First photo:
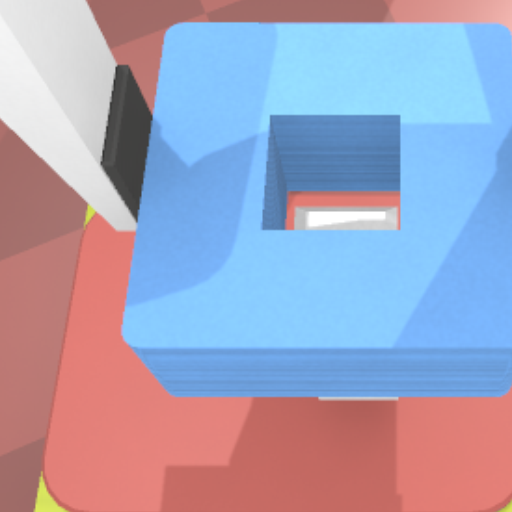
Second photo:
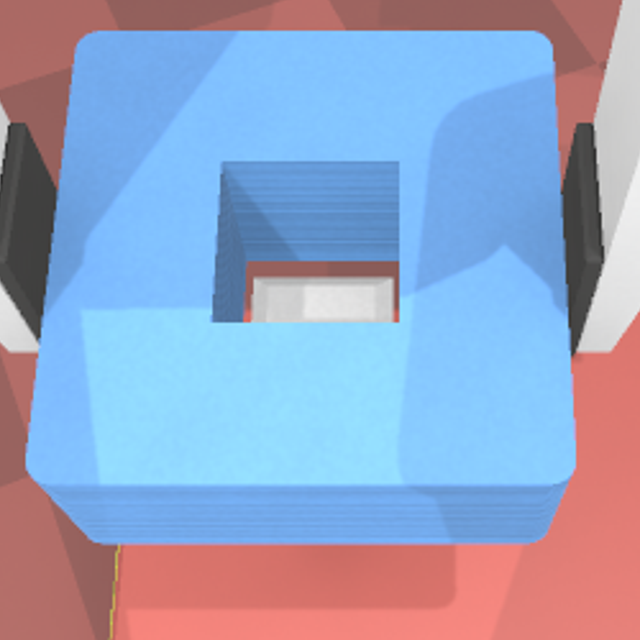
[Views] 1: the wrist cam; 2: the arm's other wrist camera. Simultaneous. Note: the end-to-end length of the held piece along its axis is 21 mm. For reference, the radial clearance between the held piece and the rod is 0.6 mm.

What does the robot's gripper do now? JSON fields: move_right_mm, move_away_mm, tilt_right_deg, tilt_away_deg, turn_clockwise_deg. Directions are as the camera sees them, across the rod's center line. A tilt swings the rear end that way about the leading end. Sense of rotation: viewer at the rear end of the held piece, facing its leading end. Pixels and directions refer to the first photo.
{"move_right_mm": 0.2, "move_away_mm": -0.2, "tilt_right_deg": 0, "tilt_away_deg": 0, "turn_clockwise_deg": 0}
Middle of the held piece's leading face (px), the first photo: (342, 241)
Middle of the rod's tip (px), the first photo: (344, 246)
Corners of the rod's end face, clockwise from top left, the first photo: (305, 211), (384, 211), (384, 283), (302, 283)
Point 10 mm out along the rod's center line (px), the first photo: (340, 216)
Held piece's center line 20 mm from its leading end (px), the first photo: (333, 174)
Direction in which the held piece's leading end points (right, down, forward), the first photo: [0.00, 0.43, 0.90]
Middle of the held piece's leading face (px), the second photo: (321, 330)
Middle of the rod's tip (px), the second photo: (320, 334)
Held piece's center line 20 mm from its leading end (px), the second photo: (308, 245)
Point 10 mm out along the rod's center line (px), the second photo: (314, 296)
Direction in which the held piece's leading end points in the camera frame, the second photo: [0.00, 0.37, 0.93]
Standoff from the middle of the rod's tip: 1.6 mm
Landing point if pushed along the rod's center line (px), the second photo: (322, 336)
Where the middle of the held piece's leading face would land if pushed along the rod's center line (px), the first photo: (343, 245)
